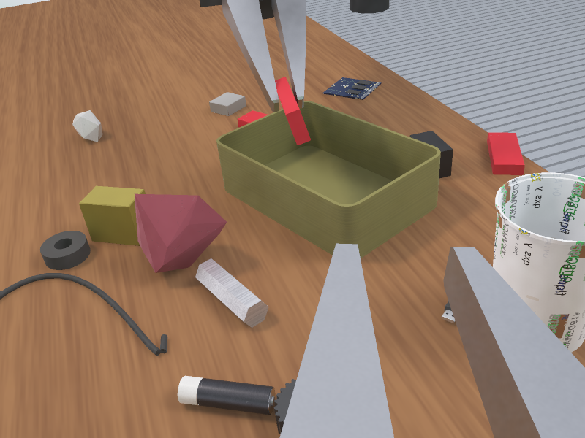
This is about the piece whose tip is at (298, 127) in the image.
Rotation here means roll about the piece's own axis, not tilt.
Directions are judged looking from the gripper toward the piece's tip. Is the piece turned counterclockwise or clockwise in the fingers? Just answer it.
Clockwise
